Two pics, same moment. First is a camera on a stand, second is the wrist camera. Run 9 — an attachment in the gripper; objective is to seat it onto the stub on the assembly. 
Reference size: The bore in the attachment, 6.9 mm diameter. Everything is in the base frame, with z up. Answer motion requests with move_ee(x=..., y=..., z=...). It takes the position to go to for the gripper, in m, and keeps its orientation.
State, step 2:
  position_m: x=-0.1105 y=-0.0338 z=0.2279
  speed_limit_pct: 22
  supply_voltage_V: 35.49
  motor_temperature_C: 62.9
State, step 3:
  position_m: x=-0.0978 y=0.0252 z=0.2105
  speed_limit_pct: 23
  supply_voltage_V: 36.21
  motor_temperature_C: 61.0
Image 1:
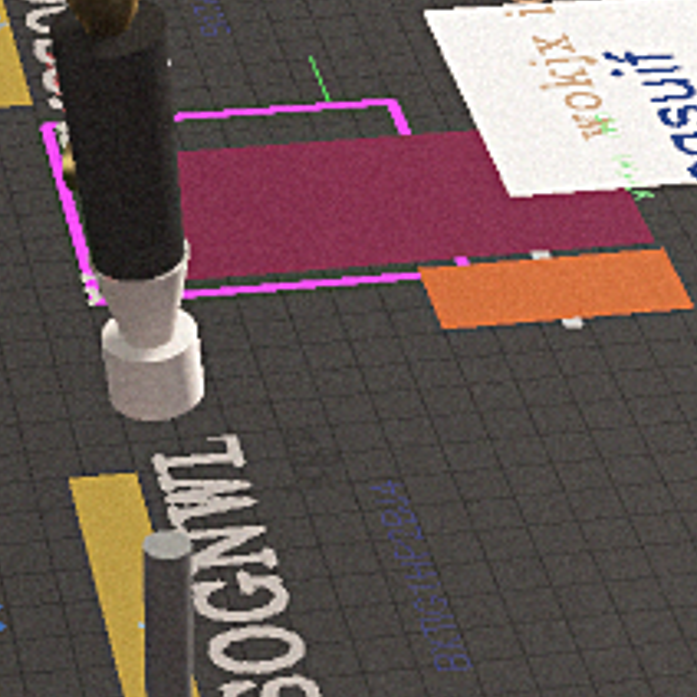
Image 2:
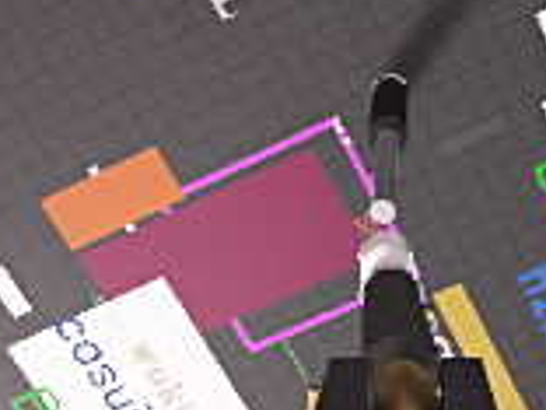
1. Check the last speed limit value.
23%
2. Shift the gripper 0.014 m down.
move_ee(x=-0.0978, y=0.0252, z=0.1965)
